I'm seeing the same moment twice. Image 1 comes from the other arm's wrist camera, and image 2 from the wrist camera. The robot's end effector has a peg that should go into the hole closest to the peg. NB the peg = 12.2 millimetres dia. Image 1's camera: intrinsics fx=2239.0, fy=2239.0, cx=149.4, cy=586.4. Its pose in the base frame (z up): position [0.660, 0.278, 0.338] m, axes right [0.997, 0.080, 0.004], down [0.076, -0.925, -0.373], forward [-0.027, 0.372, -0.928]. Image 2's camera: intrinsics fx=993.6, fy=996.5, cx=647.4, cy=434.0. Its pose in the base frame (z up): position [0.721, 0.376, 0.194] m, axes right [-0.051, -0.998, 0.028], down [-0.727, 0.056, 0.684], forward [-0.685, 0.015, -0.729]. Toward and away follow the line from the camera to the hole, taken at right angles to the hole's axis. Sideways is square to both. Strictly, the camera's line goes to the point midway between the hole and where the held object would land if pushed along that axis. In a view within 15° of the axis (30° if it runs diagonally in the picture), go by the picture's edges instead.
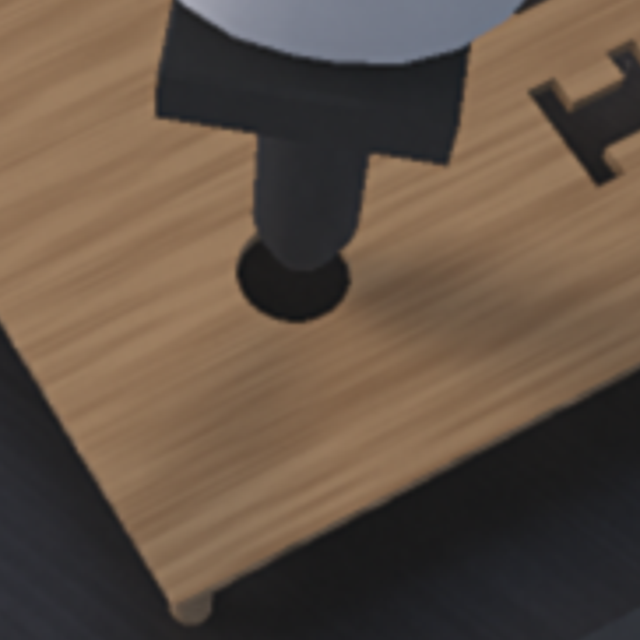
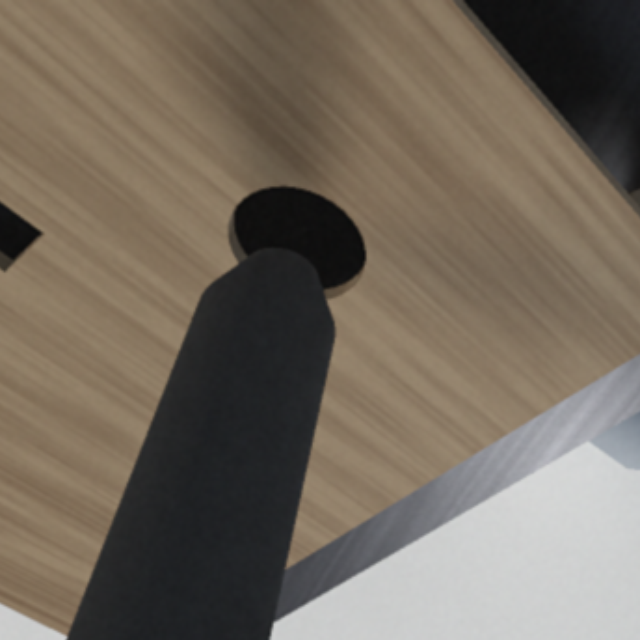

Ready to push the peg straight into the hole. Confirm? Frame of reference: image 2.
No. Tilt the peg's tail end 3 degrees left, pivoting on its tip. Then push it straight in.
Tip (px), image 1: (302, 243)
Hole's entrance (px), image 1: (294, 271)
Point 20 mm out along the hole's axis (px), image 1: (305, 180)
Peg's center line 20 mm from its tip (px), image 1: (312, 157)
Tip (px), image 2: (281, 279)
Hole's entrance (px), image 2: (297, 246)
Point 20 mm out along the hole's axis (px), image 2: (246, 369)
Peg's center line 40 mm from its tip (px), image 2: (181, 612)
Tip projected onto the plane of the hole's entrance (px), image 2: (297, 241)
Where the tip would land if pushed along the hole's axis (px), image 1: (299, 272)

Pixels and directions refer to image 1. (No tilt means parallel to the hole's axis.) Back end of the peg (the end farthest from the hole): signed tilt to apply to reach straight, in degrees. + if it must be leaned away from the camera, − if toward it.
4°

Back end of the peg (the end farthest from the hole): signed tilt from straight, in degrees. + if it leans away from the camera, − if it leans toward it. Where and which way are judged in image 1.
-4°
